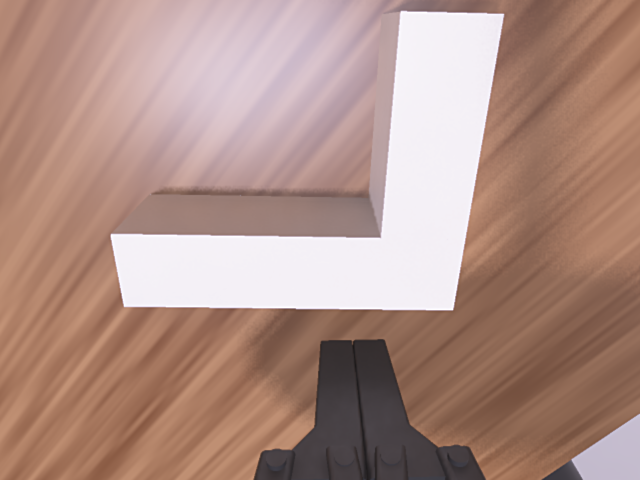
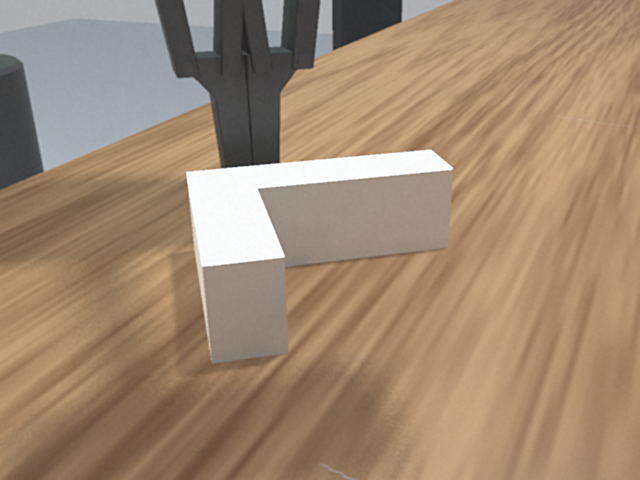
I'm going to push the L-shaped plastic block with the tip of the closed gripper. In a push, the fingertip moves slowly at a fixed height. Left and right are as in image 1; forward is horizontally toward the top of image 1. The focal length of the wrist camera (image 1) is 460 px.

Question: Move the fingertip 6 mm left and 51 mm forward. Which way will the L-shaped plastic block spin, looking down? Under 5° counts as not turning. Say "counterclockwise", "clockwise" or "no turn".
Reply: no turn

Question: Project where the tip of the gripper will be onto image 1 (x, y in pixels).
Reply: [333, 213]

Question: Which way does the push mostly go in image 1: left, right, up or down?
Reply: up
